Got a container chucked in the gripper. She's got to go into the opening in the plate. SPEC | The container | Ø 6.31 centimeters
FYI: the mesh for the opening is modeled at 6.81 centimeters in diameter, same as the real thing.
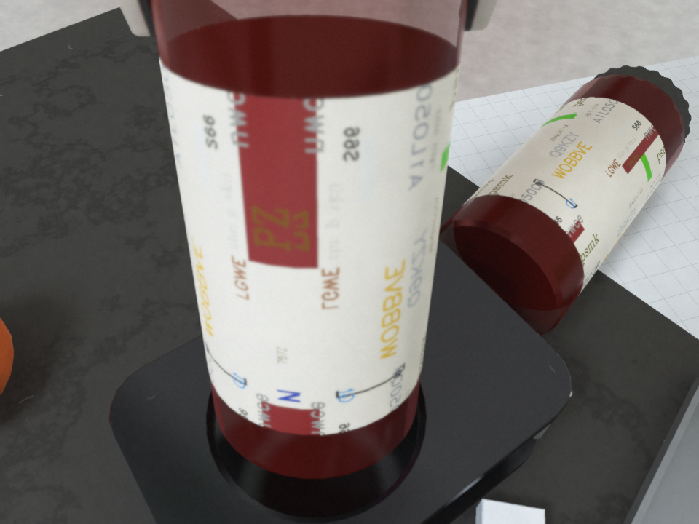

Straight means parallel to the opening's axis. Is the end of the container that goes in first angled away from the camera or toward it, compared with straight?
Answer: toward
